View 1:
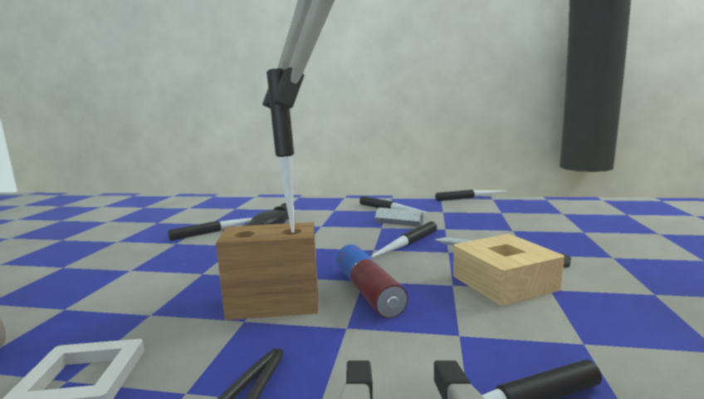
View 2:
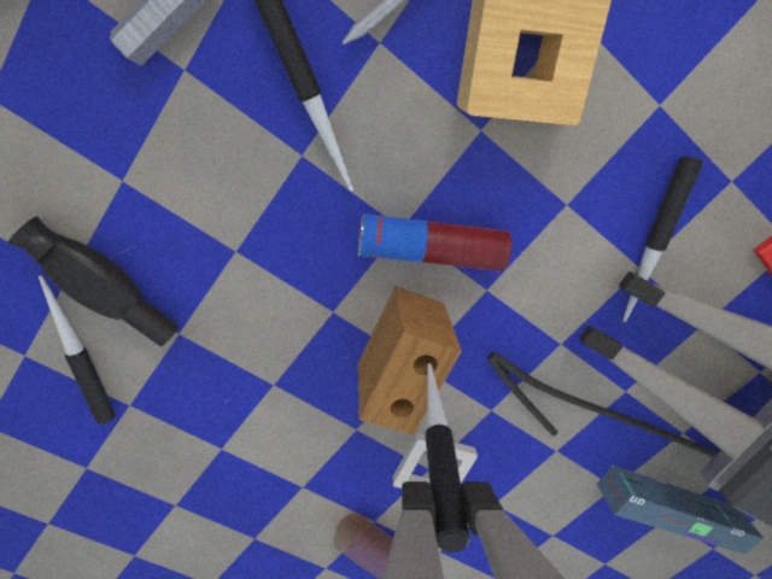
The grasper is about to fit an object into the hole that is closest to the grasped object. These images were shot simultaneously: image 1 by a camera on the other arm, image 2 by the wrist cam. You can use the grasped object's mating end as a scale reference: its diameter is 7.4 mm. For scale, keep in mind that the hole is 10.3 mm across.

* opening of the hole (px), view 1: [291, 231]
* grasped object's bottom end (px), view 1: [292, 232]
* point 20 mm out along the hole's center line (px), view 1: [289, 194]
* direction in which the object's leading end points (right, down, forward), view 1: [0.07, 0.98, 0.19]
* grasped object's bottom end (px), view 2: [429, 365]
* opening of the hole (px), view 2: [425, 365]
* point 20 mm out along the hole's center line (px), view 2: [432, 395]
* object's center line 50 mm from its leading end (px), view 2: [441, 455]
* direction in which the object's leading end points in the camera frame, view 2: [0.00, -0.45, 0.89]
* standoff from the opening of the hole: 0 mm
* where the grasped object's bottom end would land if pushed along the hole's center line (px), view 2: [429, 364]
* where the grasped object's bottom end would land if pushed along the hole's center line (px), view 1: [292, 232]

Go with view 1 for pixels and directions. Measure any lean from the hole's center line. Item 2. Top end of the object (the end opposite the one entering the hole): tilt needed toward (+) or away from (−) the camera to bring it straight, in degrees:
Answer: 3.4°

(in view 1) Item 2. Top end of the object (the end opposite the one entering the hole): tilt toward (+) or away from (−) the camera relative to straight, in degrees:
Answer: -3.4°

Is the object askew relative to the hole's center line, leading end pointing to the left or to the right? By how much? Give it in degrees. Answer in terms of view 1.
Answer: right, 1.8°

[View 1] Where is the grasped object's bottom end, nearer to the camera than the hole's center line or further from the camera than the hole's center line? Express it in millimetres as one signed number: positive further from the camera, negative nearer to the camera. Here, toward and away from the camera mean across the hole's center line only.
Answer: -2

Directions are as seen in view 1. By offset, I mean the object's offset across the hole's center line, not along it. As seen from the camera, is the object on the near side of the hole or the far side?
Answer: near
